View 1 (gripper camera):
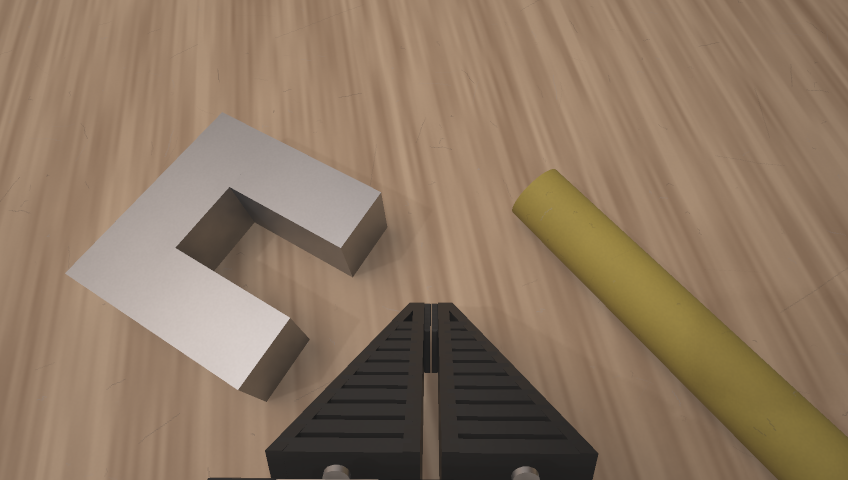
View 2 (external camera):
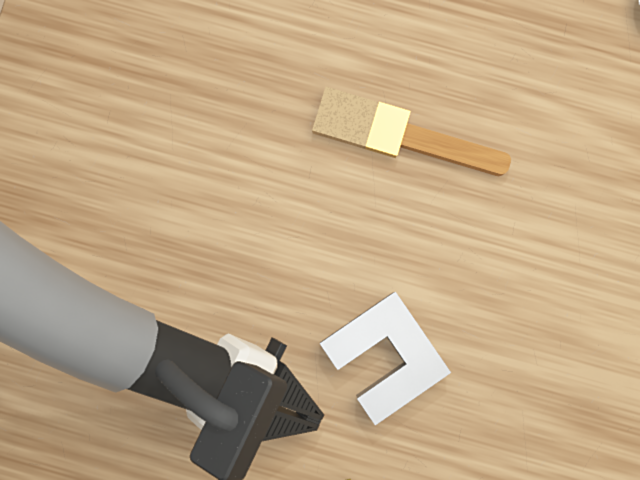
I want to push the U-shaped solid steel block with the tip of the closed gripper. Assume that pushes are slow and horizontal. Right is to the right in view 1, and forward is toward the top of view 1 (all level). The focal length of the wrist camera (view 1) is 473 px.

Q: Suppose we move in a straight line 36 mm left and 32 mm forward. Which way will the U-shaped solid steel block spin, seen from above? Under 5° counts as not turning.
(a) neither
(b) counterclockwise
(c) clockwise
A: b

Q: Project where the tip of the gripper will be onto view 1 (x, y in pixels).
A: [328, 233]
